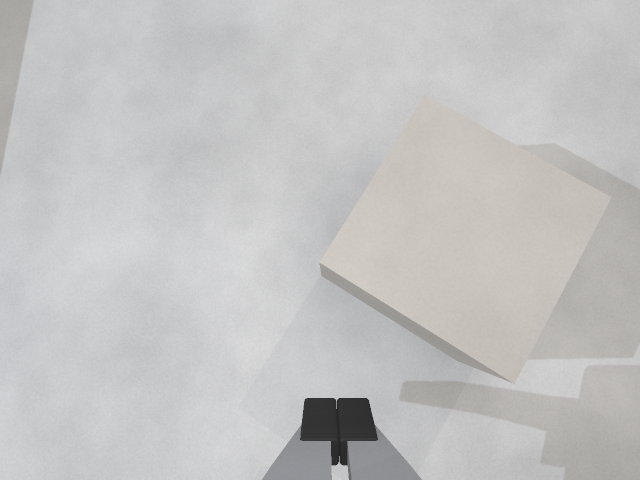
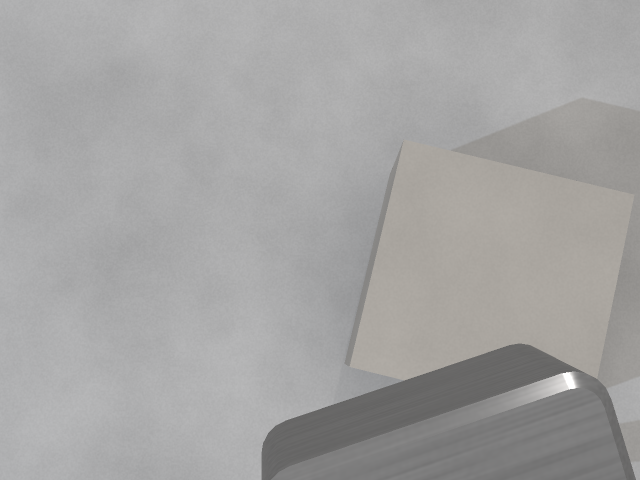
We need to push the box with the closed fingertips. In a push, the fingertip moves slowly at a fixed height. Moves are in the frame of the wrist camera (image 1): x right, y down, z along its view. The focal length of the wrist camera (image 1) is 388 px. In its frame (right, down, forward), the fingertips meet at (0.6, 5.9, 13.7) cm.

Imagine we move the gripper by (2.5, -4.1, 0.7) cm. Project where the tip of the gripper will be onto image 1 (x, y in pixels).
(403, 289)

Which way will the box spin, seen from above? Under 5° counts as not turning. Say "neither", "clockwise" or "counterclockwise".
neither
